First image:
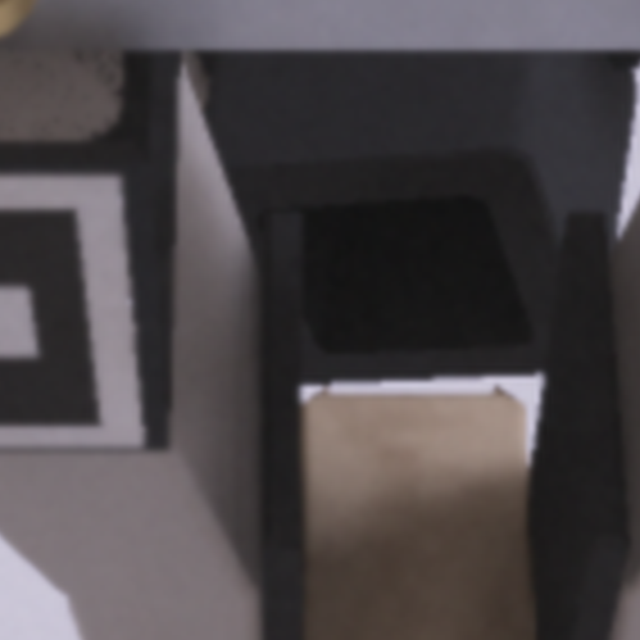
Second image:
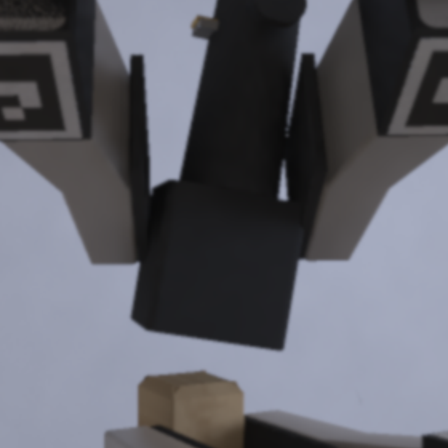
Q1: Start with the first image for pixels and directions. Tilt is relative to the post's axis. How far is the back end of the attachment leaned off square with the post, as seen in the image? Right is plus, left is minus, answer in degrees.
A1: 9.8°
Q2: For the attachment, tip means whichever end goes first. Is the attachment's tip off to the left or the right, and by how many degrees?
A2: The left, 9.8°
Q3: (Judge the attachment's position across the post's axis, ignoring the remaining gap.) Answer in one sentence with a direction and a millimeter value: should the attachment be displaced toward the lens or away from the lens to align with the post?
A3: It should be displaced 5.0 mm away from the lens.
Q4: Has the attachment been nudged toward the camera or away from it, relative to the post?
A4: Toward it
